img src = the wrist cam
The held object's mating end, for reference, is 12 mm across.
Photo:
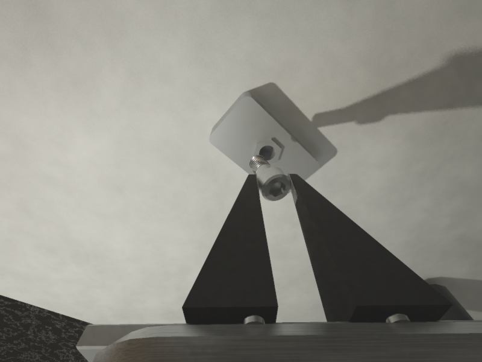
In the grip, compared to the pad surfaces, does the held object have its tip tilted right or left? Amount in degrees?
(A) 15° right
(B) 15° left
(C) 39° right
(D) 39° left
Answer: B
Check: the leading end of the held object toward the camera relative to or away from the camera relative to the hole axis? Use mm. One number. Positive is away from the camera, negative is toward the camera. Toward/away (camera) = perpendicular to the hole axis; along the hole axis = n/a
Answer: -8.4
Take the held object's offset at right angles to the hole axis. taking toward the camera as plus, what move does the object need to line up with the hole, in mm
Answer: -8.4 mm
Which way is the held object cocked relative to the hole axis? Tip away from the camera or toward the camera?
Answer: toward
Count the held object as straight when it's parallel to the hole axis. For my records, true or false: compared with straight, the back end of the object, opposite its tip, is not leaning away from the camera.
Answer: False
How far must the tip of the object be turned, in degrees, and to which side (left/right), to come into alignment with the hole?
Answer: 15 degrees, right
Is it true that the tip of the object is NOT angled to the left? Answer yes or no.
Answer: no
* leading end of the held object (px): [256, 162]
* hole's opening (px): [267, 153]
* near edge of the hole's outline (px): [265, 145]
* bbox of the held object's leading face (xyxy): [249, 154, 264, 169]
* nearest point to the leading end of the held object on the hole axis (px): [271, 169]
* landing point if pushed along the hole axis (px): [254, 146]
